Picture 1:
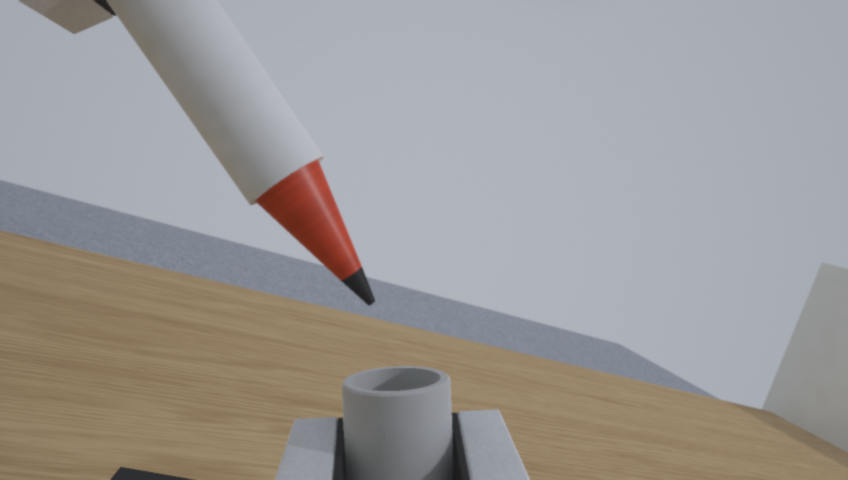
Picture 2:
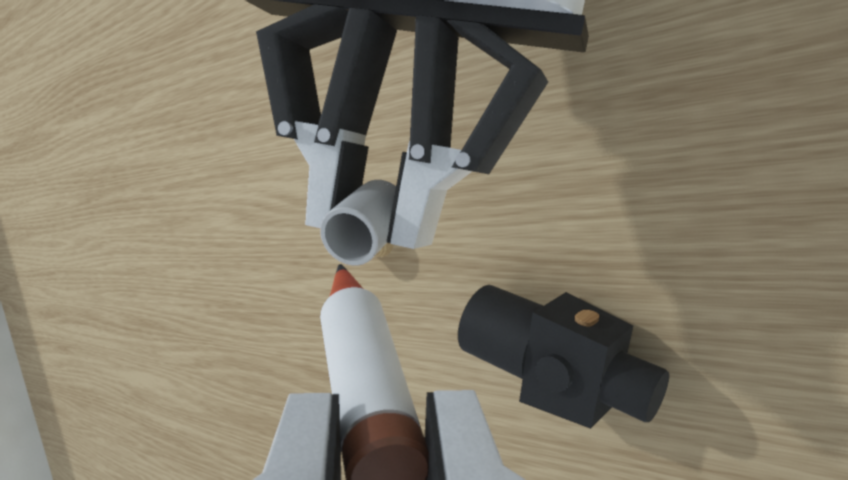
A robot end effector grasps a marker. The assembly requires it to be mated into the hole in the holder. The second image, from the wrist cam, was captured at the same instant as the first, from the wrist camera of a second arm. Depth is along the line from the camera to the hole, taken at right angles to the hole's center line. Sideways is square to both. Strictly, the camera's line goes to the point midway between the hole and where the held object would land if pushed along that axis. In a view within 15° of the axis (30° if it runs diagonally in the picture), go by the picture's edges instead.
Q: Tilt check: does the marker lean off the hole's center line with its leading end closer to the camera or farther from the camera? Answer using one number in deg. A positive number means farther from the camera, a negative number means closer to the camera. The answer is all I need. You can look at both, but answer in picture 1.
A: 2
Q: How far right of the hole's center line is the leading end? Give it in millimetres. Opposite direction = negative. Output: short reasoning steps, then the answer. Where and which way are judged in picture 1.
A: Leading end at [372, 303], hole at [396, 378]
Gap along the axis ≈ 14.2 mm
Pushed straight in, it lands at [375, 376]
Its miss has a component of 21.1 px left
Scale that way ≈ 5.24 px/mm
Offset = 21.1 / 5.24 = 4.0 mm
Answer: -4.0
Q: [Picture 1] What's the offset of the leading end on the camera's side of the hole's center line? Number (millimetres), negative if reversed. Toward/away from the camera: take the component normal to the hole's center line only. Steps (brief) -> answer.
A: Picture 1: leading end at [372, 303], hole at [396, 378]
Picture 2: leading end at [340, 266], hole at [348, 237]
Let g be the gap along the axis, d the offset away from picture 1's camera, and s the offset to the right in picture 1
s ≈ -4.0 mm
In picture 1 it looks 14.3 mm out along the axis: 0.97 g + 0.25 d = 14.3
In picture 2 it looks 4.8 mm across the axis (down is positive): 0.65 d - 0.76 s = 4.8
Solving: g = 14.0 mm, d = 2.7 mm
Answer: -2.7
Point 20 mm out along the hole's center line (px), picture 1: [392, 273]
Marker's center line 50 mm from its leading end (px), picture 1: [219, 82]
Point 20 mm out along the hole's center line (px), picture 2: [319, 264]
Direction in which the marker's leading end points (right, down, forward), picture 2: [-0.22, -0.42, 0.88]
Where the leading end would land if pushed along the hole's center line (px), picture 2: [359, 247]
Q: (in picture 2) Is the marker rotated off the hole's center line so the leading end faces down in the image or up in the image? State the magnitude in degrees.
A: Up, 23°
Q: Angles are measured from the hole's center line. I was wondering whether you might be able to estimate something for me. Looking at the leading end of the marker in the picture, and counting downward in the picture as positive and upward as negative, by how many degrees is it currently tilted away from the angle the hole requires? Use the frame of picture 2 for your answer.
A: -23°
